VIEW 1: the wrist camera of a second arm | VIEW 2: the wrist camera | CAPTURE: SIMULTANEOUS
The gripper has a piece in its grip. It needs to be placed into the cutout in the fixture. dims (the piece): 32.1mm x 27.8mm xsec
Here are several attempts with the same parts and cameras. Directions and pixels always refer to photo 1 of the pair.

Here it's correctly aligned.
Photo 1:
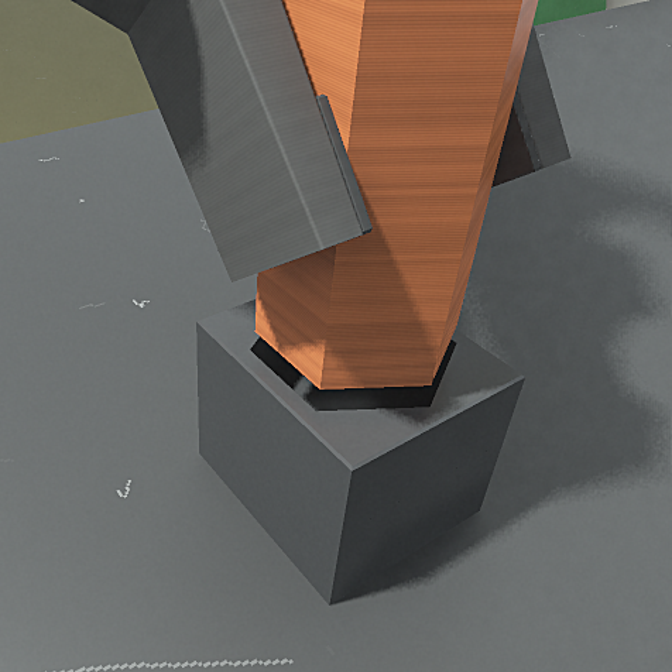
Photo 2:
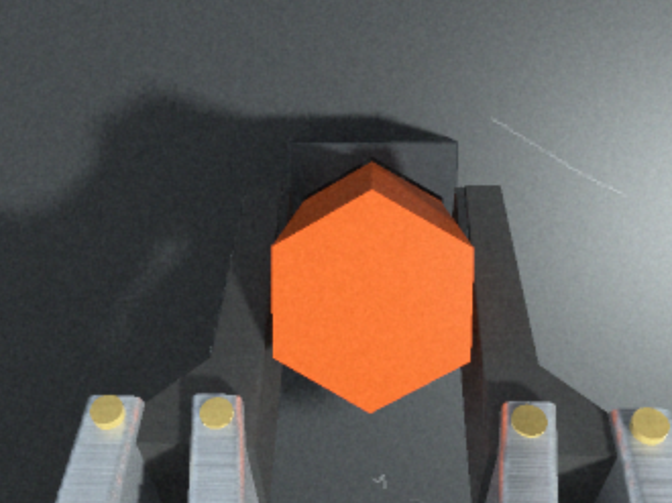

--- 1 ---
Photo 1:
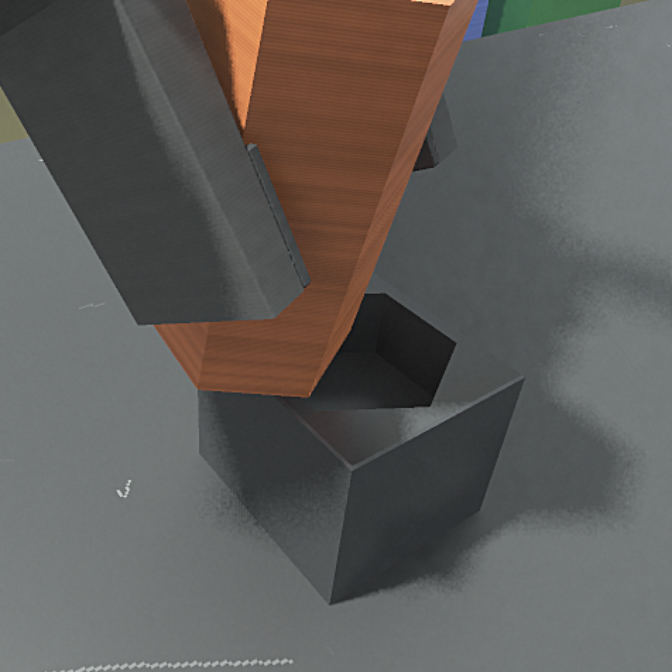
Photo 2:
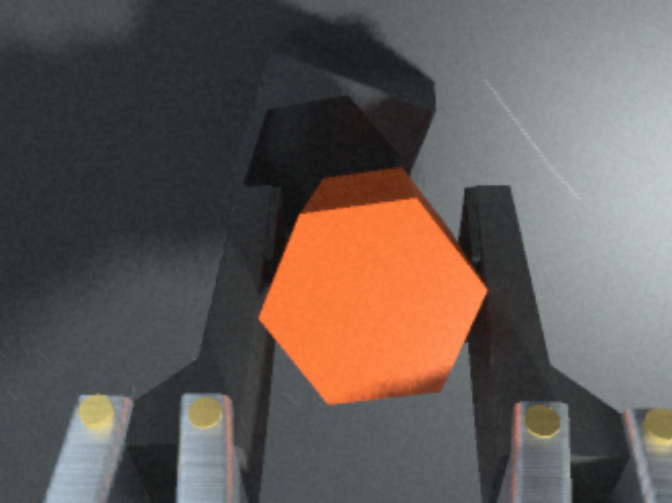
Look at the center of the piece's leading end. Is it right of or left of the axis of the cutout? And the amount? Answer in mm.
left, 16.6 mm
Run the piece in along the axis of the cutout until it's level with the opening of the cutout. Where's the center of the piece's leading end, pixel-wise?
(248, 349)

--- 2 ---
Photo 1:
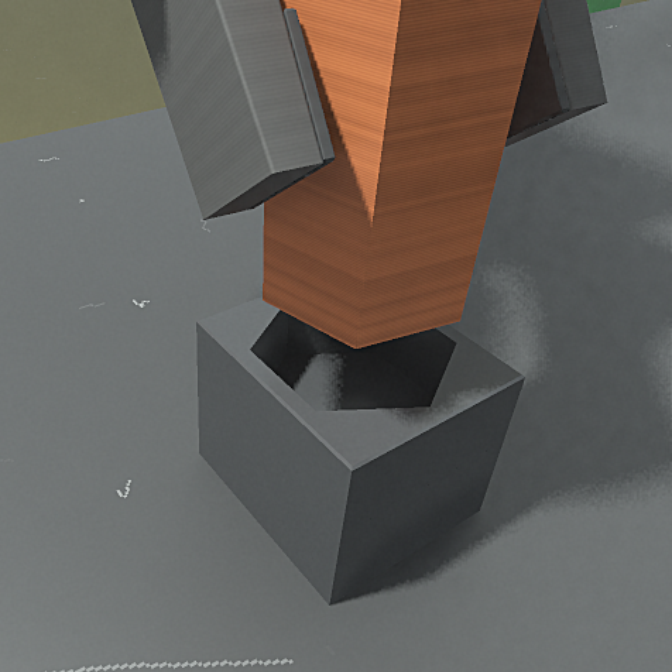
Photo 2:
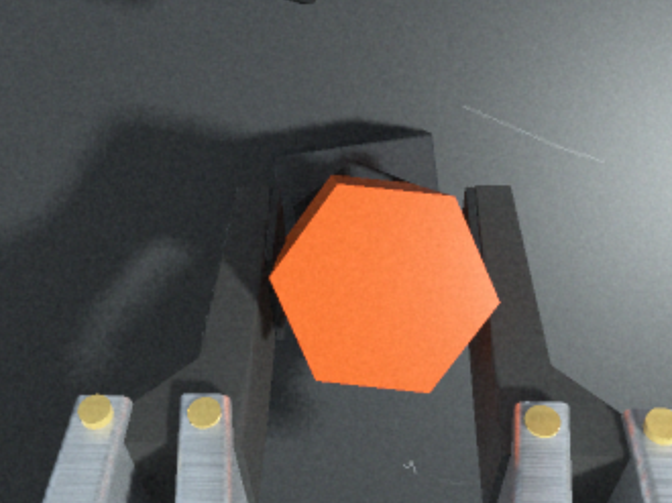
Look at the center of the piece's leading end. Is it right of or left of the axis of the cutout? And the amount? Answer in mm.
left, 0.2 mm
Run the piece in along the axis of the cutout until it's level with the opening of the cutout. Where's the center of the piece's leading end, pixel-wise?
(352, 345)

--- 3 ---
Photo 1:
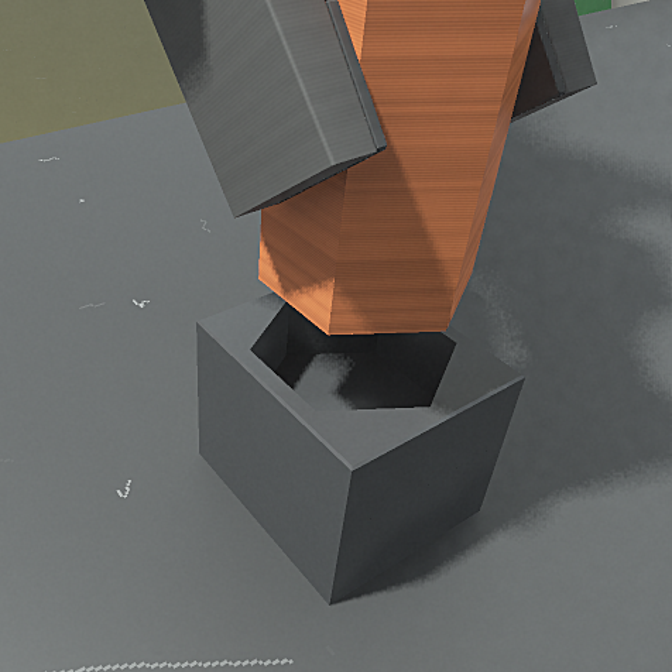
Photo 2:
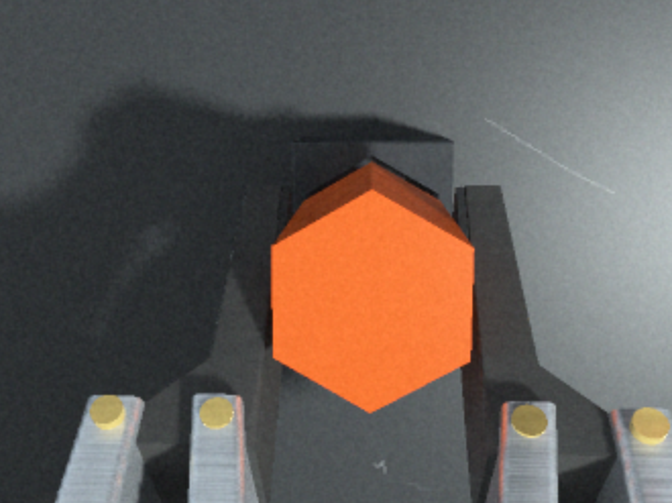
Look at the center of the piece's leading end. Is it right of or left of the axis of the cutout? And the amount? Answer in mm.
right, 0.2 mm
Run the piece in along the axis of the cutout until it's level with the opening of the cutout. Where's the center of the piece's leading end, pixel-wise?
(355, 347)

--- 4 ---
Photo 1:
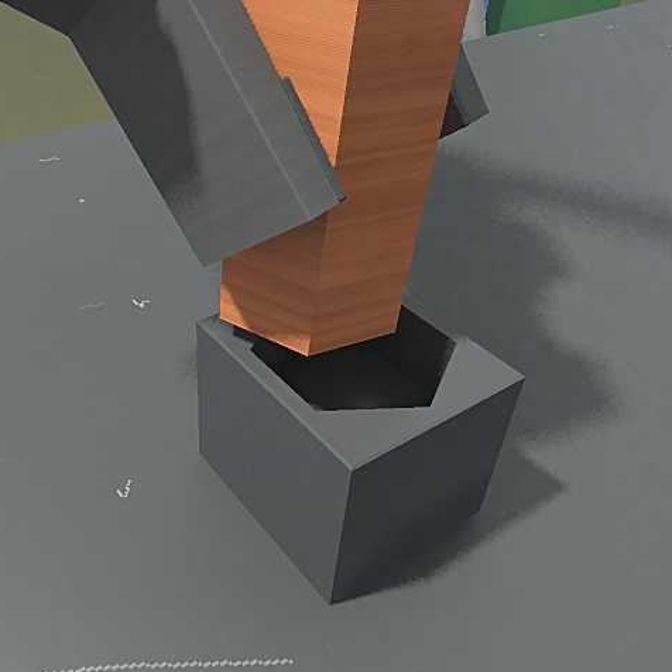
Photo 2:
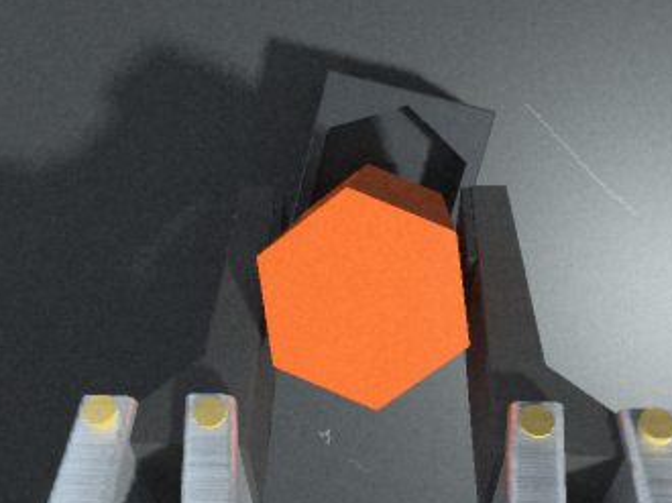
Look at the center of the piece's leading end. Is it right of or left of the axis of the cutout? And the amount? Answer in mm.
left, 8.6 mm
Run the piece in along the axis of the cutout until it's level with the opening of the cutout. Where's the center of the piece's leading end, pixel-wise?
(304, 313)

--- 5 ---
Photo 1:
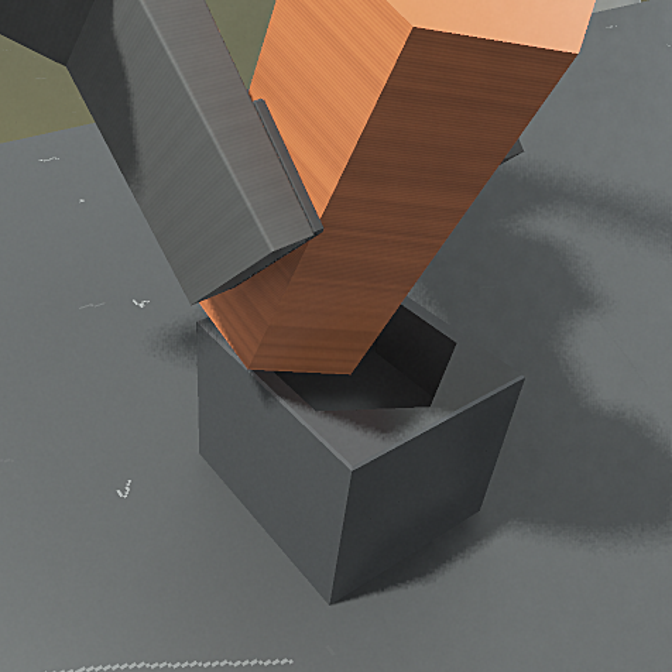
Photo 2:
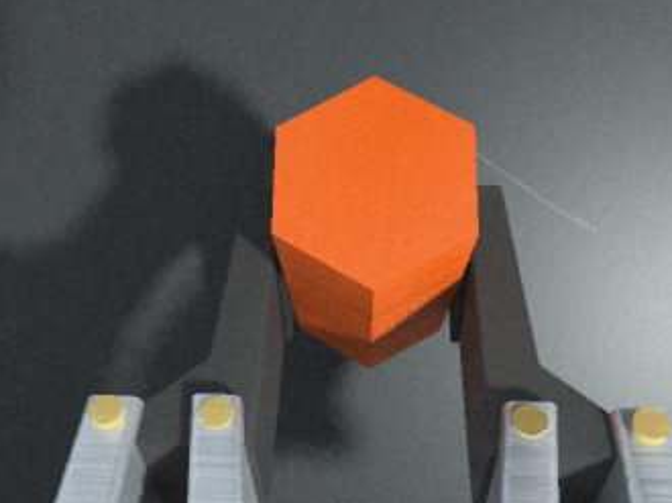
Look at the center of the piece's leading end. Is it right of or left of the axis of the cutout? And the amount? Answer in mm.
left, 11.1 mm
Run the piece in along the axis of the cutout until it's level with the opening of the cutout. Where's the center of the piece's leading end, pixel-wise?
(286, 332)
